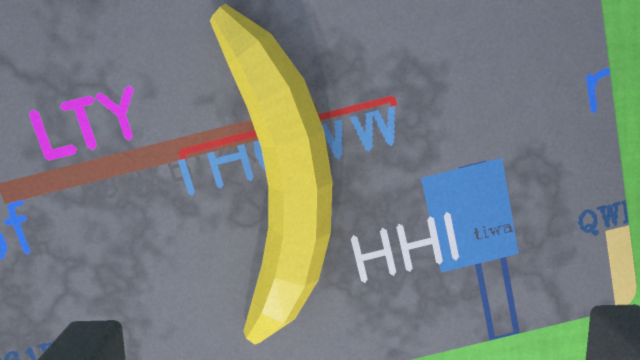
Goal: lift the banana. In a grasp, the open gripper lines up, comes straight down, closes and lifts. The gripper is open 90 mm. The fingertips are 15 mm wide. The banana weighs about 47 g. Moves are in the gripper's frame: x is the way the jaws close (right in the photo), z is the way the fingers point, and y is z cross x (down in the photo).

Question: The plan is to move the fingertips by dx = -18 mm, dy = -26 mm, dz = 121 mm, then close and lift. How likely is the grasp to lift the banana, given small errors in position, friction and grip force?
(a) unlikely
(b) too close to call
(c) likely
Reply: c

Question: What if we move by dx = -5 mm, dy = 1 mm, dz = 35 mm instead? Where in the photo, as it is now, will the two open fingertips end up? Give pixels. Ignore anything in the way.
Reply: [151, 284] and [497, 274]

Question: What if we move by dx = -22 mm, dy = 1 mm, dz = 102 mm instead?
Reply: [155, 214] and [391, 208]

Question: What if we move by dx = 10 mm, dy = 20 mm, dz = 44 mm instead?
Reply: [220, 336] and [535, 326]
